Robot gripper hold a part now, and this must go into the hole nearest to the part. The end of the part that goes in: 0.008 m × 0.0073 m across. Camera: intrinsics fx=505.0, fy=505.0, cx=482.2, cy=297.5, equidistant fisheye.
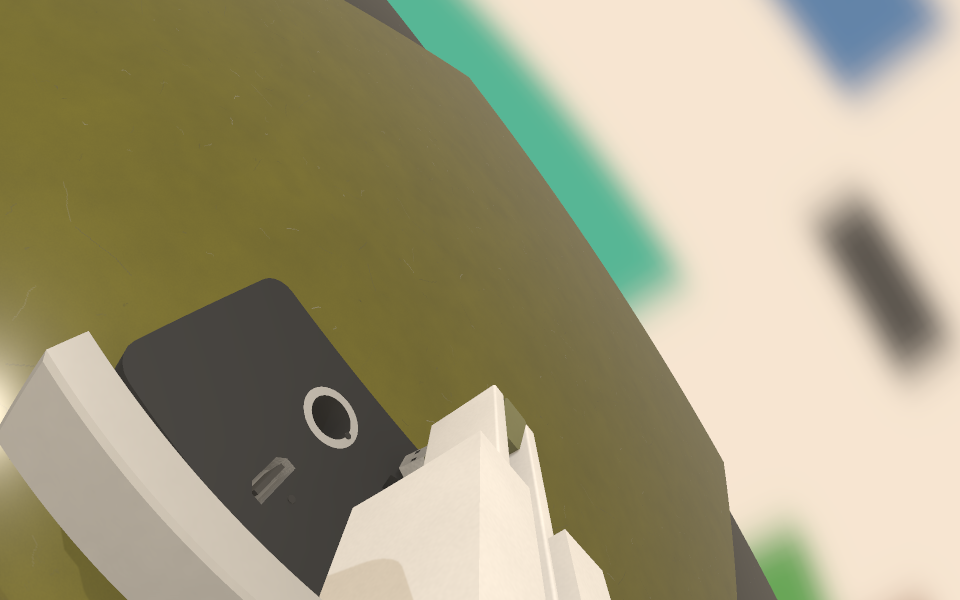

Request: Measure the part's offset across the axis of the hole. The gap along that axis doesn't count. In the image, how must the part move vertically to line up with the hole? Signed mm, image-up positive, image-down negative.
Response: -3.4 mm
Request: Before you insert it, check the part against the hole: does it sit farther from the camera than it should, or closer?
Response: Farther
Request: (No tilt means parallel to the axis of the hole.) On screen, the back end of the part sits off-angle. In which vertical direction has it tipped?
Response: Down
